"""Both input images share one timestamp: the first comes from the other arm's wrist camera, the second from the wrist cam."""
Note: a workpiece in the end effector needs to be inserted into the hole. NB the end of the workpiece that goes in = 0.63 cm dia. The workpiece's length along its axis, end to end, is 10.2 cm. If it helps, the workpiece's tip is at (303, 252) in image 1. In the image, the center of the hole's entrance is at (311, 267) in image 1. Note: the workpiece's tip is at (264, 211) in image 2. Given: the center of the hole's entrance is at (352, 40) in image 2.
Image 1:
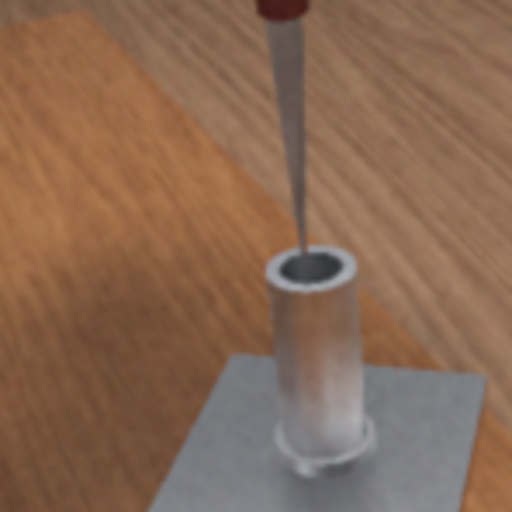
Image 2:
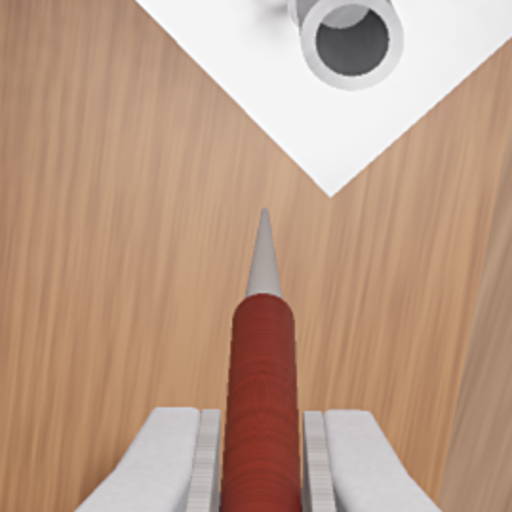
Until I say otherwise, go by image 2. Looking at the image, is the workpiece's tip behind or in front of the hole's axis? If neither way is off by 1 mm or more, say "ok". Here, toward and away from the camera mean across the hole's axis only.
behind
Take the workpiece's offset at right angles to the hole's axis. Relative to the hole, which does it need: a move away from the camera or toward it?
toward
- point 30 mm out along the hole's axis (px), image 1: (300, 135)
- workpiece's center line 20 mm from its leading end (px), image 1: (295, 149)
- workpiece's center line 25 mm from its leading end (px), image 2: (264, 268)
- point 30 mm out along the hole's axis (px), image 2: (364, 81)
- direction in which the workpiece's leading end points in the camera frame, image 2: [0.03, -0.21, 0.98]
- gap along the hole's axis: 20.6 mm
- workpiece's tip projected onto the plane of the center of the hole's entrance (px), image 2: (265, 172)
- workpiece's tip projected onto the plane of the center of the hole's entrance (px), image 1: (311, 347)
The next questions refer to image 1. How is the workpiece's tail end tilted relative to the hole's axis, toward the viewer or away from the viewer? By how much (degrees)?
0 degrees
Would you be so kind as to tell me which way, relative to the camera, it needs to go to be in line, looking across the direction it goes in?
Away from the camera
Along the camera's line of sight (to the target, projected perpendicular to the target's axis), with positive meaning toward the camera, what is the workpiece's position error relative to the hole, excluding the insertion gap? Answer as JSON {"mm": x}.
{"mm": 30.1}
